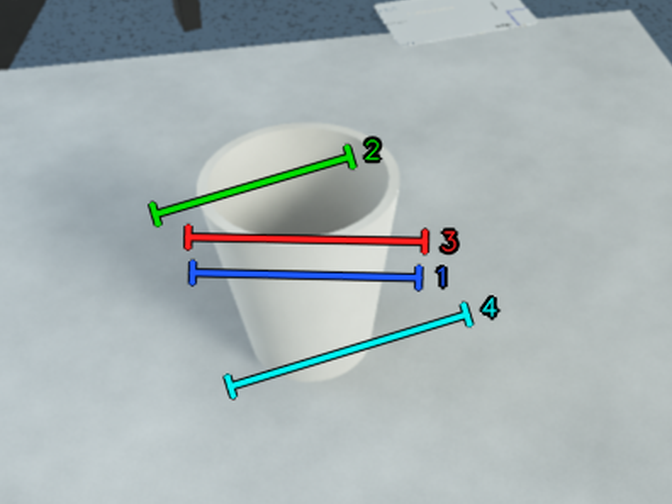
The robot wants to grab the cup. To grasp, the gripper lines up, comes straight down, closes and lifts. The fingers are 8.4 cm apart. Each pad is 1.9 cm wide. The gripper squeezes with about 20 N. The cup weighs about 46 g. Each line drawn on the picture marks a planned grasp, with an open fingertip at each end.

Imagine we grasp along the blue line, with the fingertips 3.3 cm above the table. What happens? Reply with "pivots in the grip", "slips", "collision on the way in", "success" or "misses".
success
